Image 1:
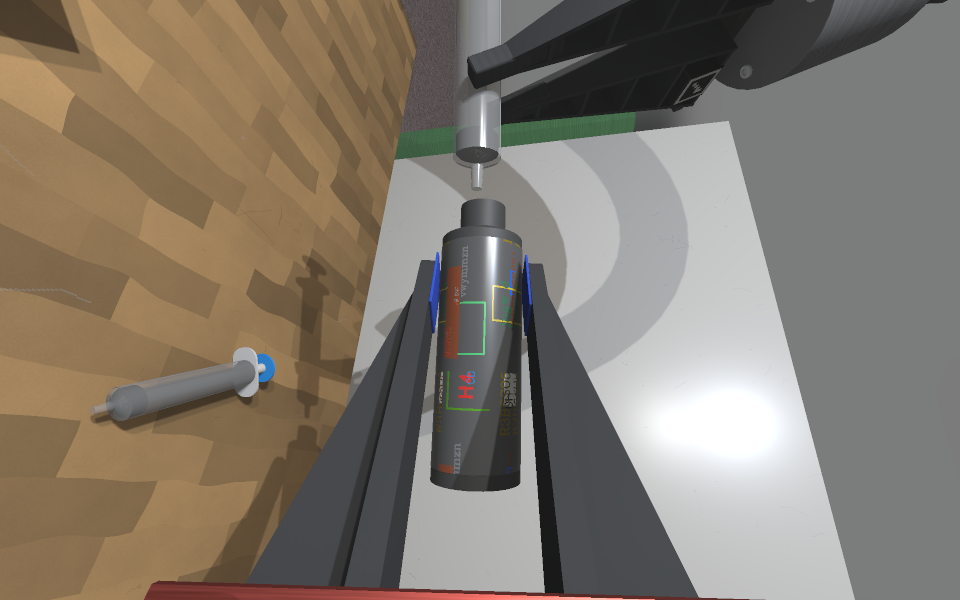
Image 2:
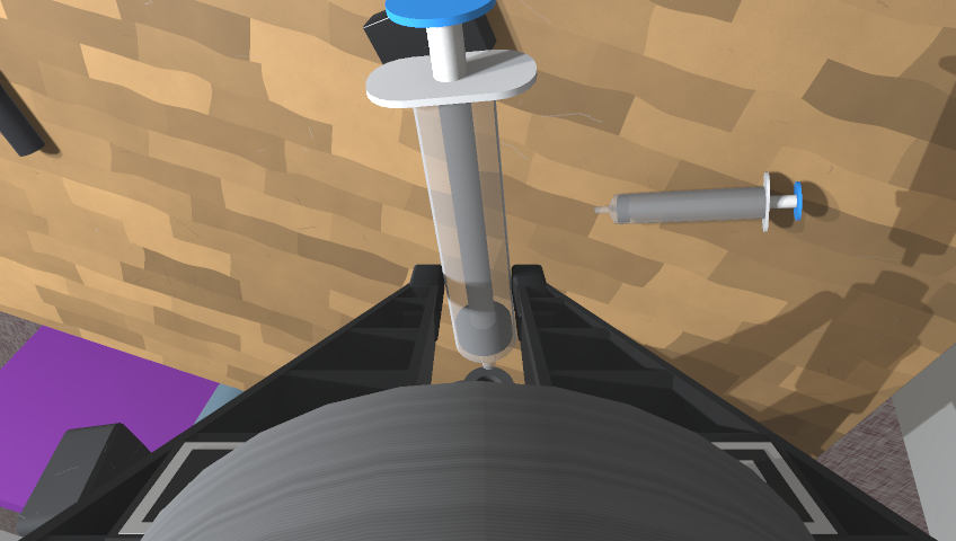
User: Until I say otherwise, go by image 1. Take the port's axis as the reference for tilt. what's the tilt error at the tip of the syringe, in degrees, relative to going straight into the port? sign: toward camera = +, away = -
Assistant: -5.5°
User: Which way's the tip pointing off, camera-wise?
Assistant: Away from the camera.
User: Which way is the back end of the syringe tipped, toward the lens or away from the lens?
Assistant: Toward the lens
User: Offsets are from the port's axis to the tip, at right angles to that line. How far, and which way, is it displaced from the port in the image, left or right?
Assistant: 2.4 mm left
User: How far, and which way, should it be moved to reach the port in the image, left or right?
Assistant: 2.4 mm right
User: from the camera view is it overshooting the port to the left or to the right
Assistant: to the left
